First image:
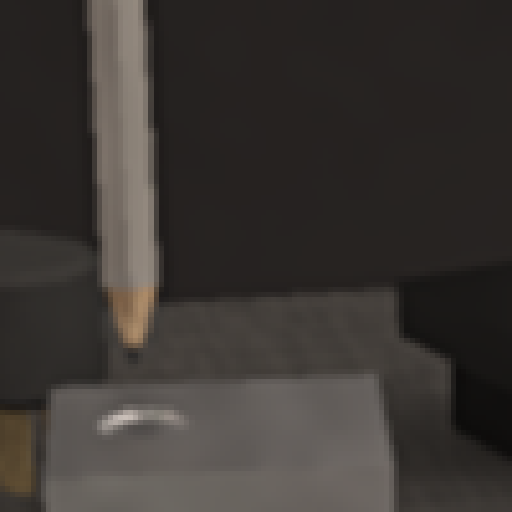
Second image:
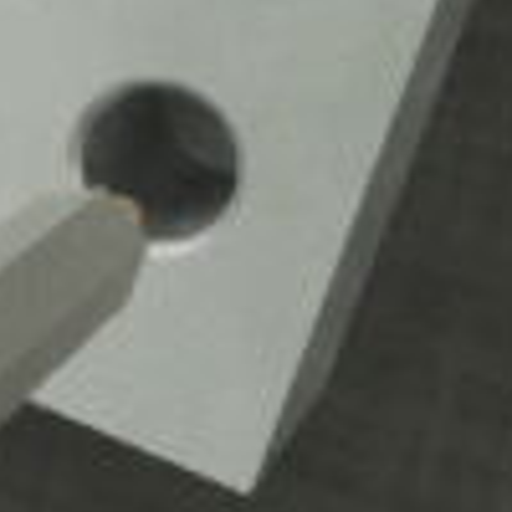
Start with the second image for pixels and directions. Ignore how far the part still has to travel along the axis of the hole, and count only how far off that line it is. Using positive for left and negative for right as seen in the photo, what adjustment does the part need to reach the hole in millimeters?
+1 mm
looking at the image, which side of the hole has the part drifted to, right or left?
right
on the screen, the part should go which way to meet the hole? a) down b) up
b
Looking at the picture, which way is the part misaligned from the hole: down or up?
Down
